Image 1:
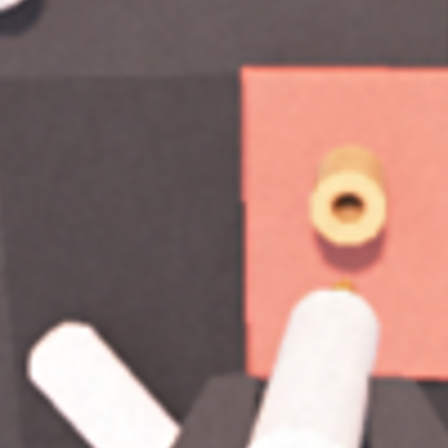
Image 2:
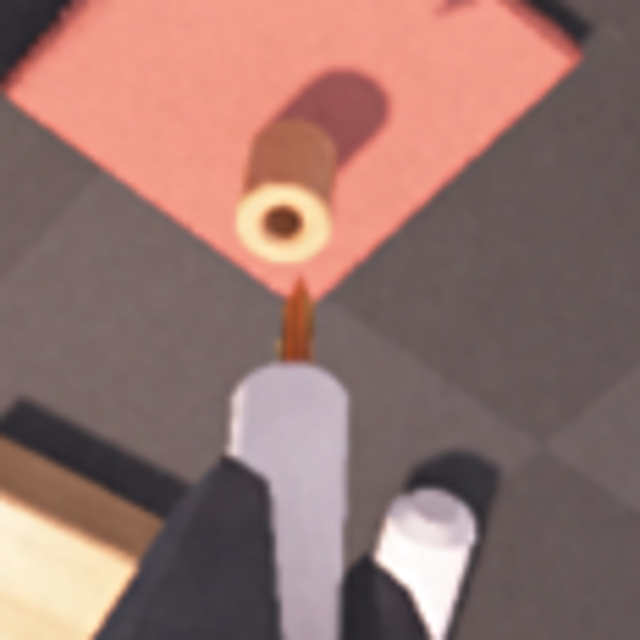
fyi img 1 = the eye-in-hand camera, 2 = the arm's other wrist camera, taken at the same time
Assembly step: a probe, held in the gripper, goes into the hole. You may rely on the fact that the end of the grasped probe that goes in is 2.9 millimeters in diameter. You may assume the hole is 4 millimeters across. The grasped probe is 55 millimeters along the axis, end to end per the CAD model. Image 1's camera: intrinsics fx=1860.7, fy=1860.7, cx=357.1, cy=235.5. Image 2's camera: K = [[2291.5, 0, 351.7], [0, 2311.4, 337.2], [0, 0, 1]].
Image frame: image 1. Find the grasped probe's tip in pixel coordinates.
(346, 280)

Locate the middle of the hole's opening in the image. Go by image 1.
(348, 210)

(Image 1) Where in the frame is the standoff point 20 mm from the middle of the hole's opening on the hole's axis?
(342, 269)

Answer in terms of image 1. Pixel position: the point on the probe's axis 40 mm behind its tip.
(311, 421)

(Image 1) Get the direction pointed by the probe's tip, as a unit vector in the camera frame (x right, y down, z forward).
[0.08, -0.31, 0.95]

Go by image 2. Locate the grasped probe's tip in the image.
(301, 278)

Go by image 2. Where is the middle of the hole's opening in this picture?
(283, 225)

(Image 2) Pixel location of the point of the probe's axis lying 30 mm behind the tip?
(283, 519)

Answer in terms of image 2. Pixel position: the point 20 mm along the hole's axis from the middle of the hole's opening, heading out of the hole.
(267, 356)

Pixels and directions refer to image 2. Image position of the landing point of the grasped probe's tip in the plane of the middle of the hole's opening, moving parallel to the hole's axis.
(310, 197)

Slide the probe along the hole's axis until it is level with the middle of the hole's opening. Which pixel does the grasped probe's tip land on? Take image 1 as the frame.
(349, 242)

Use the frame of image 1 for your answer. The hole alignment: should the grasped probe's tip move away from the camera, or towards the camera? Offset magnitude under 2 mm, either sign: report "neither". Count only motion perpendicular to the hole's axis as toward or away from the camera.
towards

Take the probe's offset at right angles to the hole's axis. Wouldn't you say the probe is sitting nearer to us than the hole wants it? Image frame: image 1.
No

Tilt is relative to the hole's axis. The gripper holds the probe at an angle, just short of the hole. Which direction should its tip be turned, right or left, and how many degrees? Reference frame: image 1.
Left, 3.1 degrees

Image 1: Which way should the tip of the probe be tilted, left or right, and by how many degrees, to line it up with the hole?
Left, 3.1 degrees

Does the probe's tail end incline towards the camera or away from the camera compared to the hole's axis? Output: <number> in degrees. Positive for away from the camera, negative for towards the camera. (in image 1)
-1.5

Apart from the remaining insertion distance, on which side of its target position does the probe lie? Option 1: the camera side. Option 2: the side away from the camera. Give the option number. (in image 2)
1

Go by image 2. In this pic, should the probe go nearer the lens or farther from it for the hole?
Farther
